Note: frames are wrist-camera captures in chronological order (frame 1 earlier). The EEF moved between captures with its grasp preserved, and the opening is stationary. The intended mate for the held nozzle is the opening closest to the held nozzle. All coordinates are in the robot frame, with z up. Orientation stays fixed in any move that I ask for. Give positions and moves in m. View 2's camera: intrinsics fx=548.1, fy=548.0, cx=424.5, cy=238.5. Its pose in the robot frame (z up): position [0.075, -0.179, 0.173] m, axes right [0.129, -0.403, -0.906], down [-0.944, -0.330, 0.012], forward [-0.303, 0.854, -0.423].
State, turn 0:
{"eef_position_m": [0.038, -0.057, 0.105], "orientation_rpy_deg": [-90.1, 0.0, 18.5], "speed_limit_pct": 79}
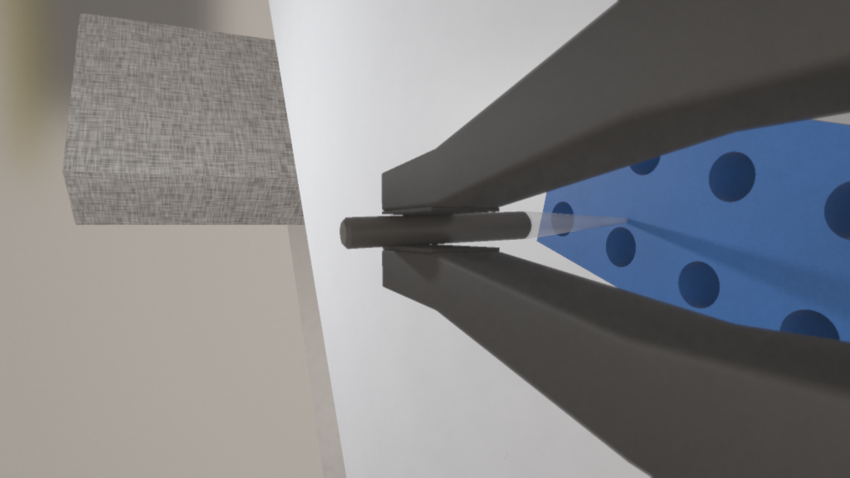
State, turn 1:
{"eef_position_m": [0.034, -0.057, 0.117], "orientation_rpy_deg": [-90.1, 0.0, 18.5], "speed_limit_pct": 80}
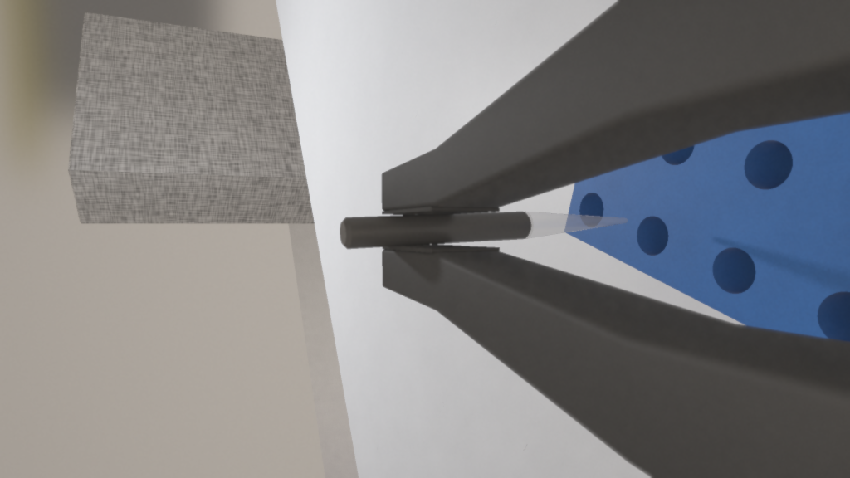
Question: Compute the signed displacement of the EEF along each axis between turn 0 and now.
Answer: [-0.004, 0.000, 0.012]
